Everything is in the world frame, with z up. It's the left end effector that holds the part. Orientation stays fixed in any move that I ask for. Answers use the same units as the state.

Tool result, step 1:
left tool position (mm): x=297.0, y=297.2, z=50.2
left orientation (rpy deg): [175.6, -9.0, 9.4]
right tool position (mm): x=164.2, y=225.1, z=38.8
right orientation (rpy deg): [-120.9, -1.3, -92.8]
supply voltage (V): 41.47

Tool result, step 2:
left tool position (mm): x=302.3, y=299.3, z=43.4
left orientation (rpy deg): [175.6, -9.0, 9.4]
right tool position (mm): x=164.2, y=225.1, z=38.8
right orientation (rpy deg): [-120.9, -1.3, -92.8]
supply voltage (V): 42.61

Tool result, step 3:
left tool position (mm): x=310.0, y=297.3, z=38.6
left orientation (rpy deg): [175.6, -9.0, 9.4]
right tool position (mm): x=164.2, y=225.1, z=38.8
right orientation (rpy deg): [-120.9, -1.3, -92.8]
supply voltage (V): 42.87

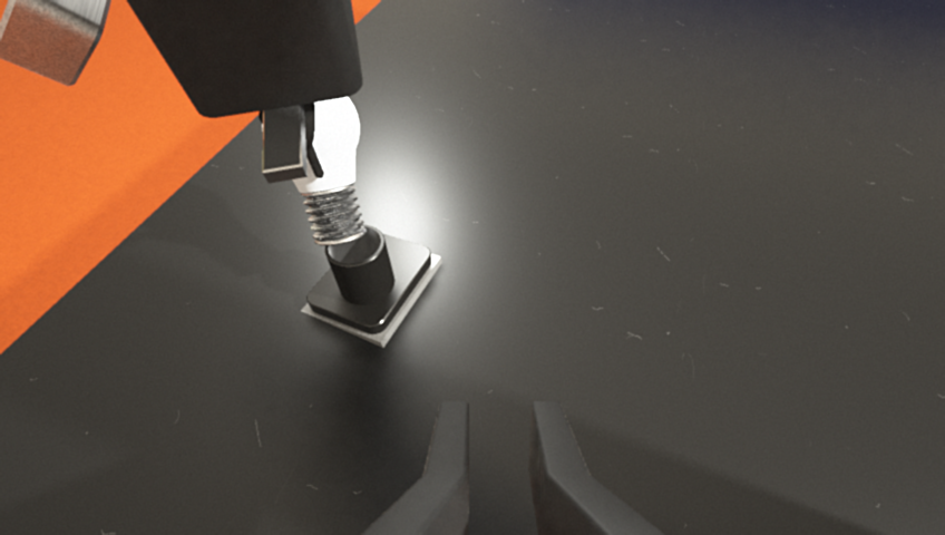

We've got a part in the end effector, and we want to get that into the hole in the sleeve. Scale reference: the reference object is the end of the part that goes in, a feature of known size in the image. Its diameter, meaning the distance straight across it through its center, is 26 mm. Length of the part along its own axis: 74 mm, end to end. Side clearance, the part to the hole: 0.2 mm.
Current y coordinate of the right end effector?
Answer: 225.1 mm

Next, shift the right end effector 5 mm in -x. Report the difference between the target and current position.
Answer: x=-5.0, y=0.0, z=0.0

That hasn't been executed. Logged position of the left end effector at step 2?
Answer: x=302.3, y=299.3, z=43.4
